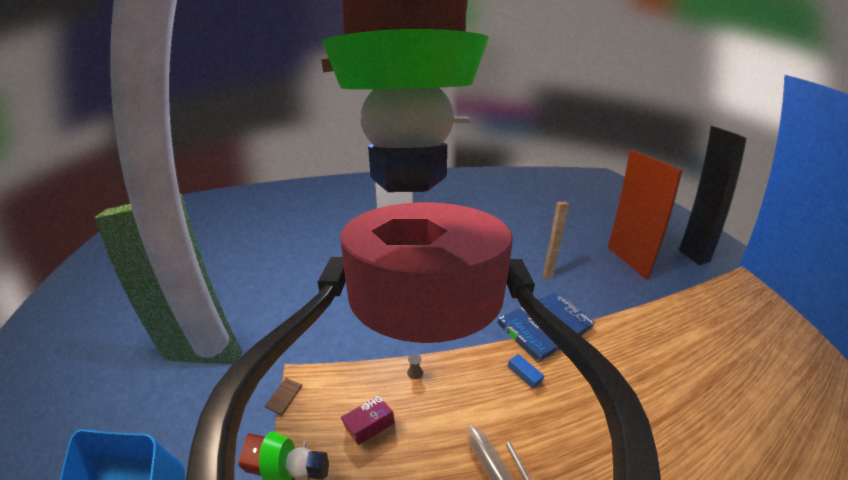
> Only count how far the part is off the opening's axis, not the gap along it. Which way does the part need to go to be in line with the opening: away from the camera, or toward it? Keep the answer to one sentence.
It needs to go toward the camera.

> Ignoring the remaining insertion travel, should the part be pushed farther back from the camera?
No.

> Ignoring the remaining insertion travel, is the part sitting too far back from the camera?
Yes.

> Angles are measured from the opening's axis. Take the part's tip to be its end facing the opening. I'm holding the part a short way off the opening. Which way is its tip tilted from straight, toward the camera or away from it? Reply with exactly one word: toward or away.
away

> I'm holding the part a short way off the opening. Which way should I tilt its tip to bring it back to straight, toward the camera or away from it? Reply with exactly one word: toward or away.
toward

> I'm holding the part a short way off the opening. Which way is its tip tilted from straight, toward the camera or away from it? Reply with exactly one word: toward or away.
away
